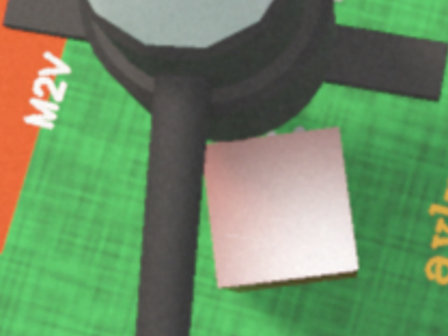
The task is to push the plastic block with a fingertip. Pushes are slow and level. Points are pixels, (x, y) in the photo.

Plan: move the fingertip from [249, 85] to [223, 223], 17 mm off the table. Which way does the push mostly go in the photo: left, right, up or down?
down

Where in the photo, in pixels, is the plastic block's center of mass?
[284, 215]

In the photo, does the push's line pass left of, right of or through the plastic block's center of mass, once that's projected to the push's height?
Left of it

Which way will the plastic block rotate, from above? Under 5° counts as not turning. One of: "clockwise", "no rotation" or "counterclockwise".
counterclockwise
